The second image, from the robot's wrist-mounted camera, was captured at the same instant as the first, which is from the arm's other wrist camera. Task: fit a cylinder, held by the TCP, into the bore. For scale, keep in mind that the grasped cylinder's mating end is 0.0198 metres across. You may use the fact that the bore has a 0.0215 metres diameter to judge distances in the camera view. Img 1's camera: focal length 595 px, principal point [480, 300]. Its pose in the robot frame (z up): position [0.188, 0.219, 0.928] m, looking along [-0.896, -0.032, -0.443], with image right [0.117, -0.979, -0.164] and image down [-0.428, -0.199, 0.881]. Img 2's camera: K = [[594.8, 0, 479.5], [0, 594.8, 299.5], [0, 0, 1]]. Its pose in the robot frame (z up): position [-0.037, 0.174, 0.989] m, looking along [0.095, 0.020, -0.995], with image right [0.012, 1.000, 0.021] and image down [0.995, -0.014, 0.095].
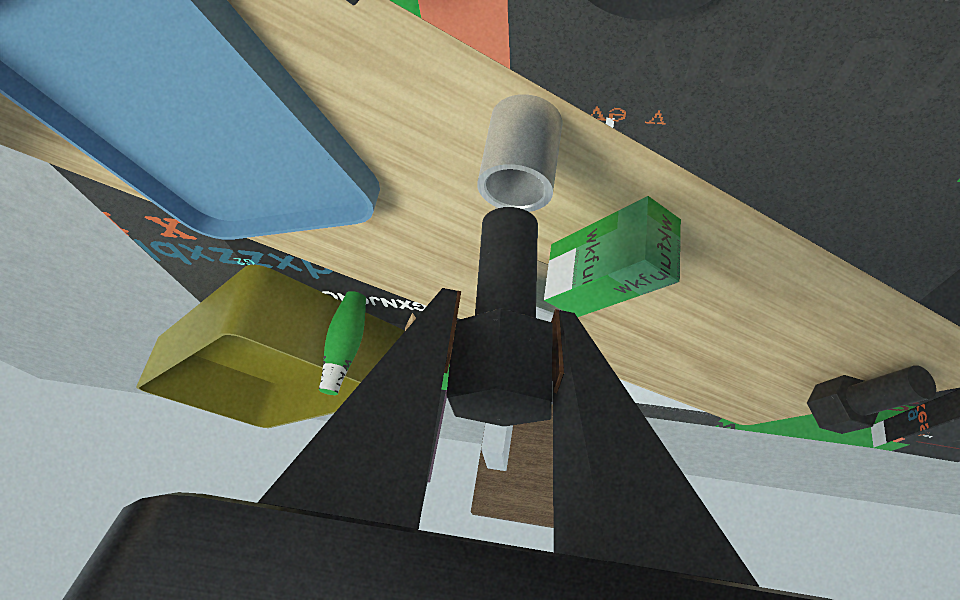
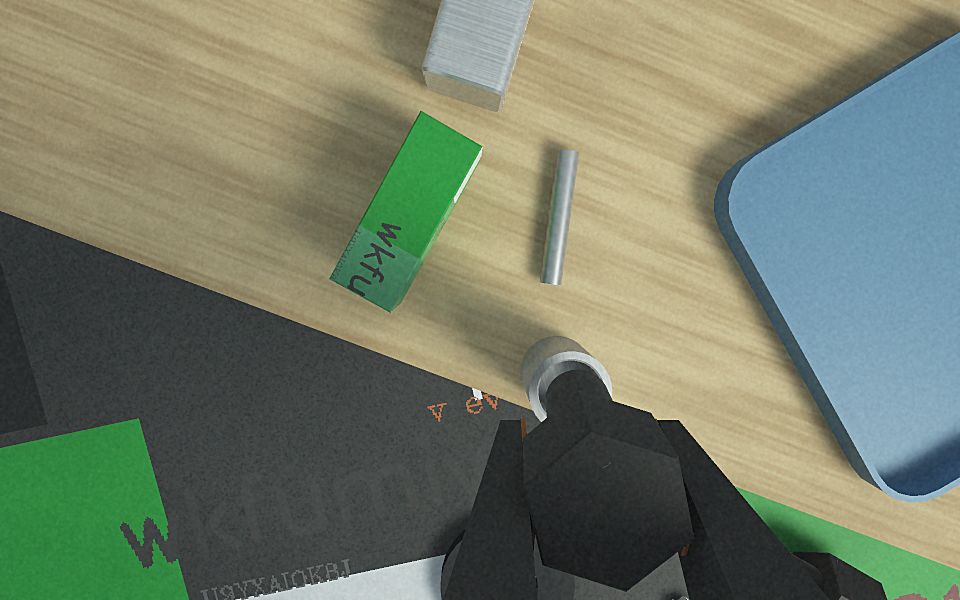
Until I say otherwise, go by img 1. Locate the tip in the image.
[510, 224]
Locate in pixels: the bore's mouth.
[514, 189]
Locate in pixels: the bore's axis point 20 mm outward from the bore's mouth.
[506, 235]
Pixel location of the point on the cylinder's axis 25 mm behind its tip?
[506, 284]
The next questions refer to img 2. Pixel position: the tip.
[577, 400]
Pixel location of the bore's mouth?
[570, 392]
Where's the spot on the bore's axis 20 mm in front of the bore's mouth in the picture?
[582, 409]
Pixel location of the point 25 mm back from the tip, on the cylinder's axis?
[585, 430]
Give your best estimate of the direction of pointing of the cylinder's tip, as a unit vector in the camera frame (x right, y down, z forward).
[0.07, -0.15, 0.99]
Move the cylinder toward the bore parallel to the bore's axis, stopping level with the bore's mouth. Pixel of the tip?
[569, 389]
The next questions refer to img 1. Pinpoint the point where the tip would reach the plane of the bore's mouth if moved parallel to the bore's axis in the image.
[515, 191]
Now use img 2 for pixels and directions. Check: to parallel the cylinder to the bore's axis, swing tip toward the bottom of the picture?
Yes
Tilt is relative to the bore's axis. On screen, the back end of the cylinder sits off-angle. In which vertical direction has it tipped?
Down
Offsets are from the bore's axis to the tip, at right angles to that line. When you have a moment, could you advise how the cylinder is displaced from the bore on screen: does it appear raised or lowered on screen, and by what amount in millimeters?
Raised, 1.1 mm
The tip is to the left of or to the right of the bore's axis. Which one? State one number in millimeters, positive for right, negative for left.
-0.5
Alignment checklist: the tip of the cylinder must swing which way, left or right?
left
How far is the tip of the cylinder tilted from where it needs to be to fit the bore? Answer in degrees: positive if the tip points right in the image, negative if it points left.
+5°
